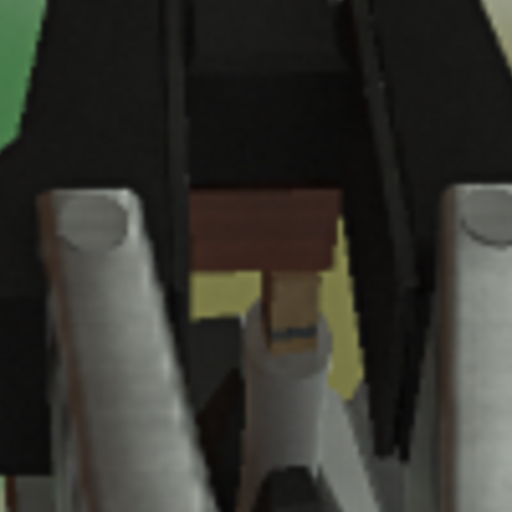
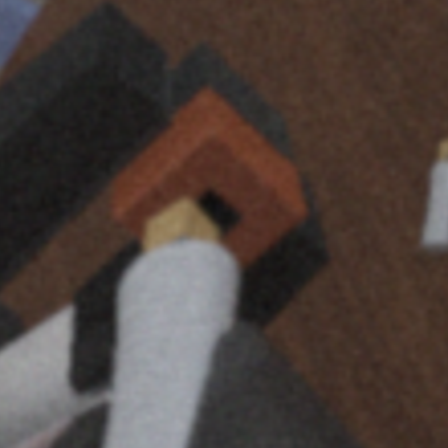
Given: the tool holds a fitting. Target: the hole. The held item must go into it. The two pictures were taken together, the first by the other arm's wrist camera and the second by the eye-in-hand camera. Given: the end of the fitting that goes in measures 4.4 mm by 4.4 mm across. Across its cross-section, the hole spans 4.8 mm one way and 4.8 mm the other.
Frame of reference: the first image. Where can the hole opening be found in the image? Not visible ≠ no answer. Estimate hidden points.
(250, 215)

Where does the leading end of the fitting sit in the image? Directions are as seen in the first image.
(292, 261)

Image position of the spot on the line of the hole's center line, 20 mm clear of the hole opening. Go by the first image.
(242, 363)

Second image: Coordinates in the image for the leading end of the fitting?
(183, 224)

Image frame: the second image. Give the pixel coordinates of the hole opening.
(209, 218)

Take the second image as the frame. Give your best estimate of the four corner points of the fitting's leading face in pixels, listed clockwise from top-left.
(147, 220), (187, 195), (218, 229), (178, 253)

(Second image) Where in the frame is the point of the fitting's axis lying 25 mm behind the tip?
(168, 423)

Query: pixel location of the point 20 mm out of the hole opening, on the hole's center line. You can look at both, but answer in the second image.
(219, 343)

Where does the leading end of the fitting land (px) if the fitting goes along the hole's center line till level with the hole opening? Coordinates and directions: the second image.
(181, 189)

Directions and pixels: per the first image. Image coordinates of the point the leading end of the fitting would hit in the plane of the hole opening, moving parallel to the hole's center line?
(295, 211)

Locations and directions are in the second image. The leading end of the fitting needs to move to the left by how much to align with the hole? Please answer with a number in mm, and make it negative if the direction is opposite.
-2

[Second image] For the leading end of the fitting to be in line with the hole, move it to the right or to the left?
Right

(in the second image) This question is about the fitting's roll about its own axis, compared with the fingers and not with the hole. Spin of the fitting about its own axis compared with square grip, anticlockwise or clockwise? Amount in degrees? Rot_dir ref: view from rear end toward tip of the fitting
0°

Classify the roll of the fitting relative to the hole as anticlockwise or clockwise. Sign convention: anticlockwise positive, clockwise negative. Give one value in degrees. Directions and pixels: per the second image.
-7

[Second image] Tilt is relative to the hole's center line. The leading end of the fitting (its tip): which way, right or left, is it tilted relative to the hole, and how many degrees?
Right, 4°

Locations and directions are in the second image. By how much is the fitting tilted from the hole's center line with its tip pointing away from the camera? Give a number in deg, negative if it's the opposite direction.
-4

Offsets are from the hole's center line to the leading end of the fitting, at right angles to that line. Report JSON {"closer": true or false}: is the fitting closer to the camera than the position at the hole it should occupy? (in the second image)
{"closer": true}

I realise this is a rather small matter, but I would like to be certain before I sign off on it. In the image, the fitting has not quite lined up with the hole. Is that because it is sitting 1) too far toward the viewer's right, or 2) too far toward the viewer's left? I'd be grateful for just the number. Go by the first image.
1

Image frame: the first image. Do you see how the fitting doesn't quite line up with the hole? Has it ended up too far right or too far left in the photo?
It's ended up too far right.
